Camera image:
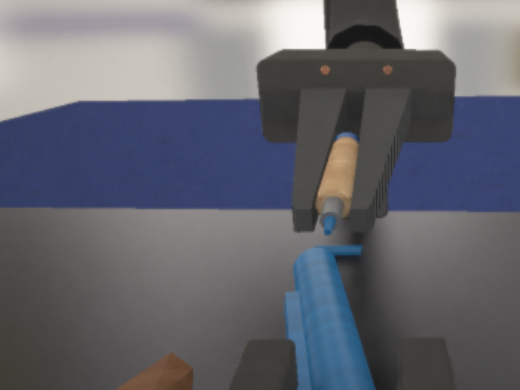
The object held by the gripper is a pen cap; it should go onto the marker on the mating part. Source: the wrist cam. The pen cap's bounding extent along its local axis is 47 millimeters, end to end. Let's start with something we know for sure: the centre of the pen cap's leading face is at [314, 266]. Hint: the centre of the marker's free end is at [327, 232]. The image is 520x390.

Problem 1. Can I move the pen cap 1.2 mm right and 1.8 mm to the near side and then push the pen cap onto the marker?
No. Tilt the pen cap's tail end 15° left and 9° to the far side, pivoting on its leading end. Then make that move, and guide it straight on.
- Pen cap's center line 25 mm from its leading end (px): [334, 358]
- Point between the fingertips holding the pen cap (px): [348, 389]
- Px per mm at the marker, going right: 4.1
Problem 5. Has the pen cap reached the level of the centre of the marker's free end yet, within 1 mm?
No
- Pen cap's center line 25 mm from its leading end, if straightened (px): [287, 377]
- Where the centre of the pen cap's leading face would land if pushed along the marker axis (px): [321, 237]
